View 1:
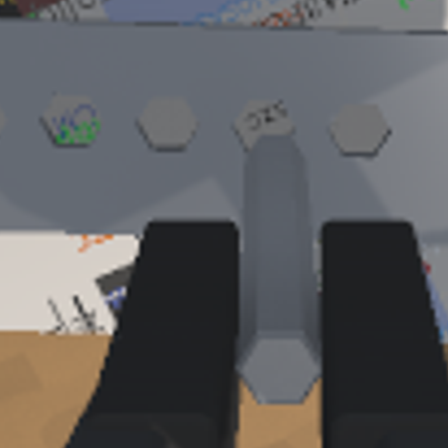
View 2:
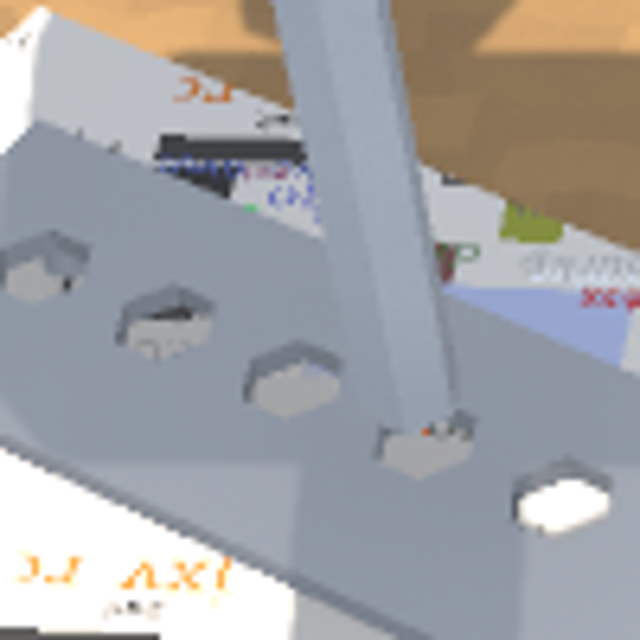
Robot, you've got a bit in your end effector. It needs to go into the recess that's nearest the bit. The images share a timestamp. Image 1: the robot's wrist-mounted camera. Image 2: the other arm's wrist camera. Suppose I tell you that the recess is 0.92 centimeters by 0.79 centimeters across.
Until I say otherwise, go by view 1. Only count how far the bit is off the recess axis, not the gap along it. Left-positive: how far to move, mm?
2 mm

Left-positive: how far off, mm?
-2 mm

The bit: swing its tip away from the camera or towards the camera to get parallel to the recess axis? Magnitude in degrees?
0°

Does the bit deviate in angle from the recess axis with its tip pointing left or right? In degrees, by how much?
1° left

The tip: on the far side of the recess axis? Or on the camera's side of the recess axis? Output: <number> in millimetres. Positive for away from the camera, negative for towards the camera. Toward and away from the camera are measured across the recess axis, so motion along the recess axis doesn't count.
2
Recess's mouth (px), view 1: [263, 127]
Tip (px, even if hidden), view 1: [275, 158]
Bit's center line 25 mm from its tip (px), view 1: [276, 219]
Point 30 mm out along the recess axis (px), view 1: [258, 194]
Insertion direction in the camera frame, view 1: [0.00, -0.20, 0.98]
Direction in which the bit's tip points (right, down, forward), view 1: [-0.02, -0.21, 0.98]
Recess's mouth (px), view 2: [425, 438]
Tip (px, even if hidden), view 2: [411, 402]
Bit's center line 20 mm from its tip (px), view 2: [374, 218]
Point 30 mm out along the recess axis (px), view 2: [364, 162]
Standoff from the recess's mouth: 7 mm
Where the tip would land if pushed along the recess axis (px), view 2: [425, 464]
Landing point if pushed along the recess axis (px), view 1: [276, 143]
